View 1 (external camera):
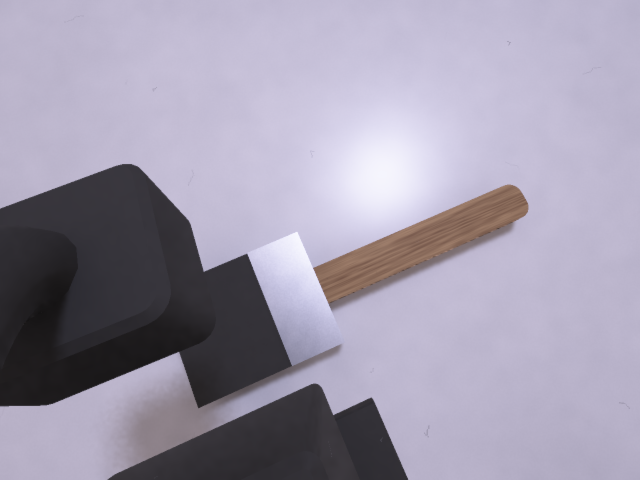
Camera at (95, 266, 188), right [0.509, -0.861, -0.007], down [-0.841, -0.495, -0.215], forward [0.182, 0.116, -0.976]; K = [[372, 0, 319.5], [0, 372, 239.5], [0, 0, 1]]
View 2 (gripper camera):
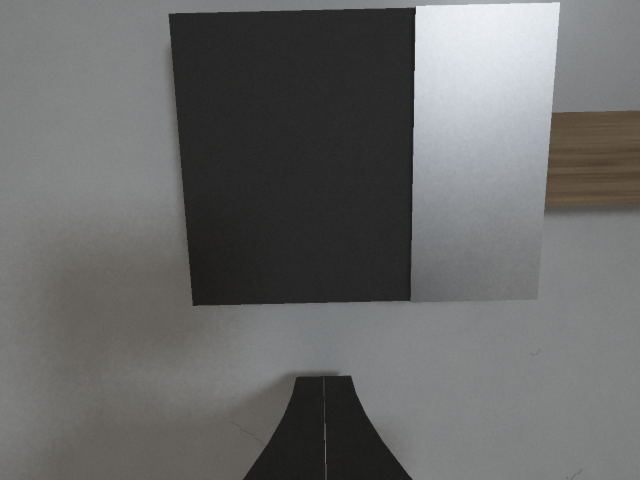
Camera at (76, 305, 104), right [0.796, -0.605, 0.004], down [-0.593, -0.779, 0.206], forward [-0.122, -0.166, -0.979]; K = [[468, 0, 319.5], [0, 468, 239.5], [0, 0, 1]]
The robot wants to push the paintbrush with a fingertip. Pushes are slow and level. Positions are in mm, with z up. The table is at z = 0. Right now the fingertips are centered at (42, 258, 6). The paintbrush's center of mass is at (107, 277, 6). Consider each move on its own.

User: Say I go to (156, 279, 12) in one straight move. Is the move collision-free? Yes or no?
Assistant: No

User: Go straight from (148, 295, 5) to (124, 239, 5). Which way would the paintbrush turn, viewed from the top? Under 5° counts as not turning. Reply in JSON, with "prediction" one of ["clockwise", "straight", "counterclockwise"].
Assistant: {"prediction": "clockwise"}

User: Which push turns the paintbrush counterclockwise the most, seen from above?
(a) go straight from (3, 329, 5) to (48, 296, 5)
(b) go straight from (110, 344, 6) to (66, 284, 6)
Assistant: (b)

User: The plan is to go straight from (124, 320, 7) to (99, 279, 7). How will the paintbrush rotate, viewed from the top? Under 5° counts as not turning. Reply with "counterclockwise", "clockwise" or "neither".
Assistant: counterclockwise

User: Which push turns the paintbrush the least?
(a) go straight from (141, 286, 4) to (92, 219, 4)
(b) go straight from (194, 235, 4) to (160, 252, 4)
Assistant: (b)

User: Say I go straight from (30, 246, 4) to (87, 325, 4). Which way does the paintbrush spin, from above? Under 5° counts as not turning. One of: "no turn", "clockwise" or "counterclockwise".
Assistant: clockwise

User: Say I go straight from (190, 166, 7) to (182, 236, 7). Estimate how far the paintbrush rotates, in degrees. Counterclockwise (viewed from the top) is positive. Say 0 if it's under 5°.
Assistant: 13

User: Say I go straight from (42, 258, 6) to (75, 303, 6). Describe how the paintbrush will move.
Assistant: It slides, and turns clockwise by about 20° (seen from above).

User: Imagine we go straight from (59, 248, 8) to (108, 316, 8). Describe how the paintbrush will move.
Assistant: It slides, and turns clockwise by about 35° (seen from above).
